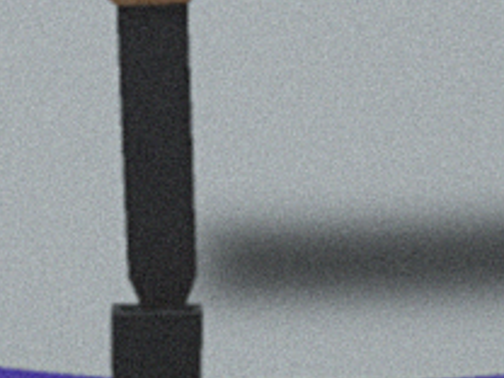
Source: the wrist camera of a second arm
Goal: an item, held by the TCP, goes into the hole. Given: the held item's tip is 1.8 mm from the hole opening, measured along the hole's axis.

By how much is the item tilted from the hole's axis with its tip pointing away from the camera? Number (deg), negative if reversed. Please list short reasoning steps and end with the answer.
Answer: If it were straight, the item would be seen about 72° from end-on
It's seen about 69° from end-on
Its tail end leans 72 - 69 = 3° toward the camera, so its tip points away from the camera
Answer: 3

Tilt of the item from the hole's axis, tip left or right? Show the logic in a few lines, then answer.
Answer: Tip at (163, 310)
50 mm back along its center line: (154, 66)
If it were straight, that would be at (163, 66)
The difference has a component of 9.5 px left
At about 5.12 px/mm, that's 9.5 / 5.12 = 1.9 mm
Its tail end leans asin(1.9 / 50) = 2° that way, so its tip points right
Answer: right

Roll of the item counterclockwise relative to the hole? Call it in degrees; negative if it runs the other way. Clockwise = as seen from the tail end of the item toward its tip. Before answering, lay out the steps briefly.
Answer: Across its tip, its midline runs from (143, 311) to (184, 310)
Matched to the hole, that would run from (143, 311) to (184, 310)
So it's rolled about 0°
Answer: 0

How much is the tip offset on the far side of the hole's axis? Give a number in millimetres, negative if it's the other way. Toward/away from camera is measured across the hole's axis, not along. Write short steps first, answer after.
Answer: Tip at (163, 310), hole at (156, 308)
Gap along the axis ≈ 1.8 mm
Pushed straight in, it lands at (163, 319)
Its miss has a component of 10.5 px toward the camera
Scale that way ≈ 1.5 px/mm
Offset = 10.5 / 1.5 = 7.0 mm
Answer: -7.0

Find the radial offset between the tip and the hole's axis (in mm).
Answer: 7.2 mm
